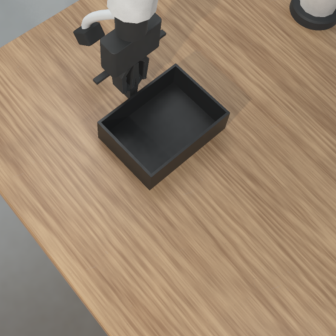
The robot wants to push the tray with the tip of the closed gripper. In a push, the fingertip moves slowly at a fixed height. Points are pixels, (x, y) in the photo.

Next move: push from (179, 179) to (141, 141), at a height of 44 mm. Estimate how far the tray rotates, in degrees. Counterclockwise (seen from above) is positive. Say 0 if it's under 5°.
-28
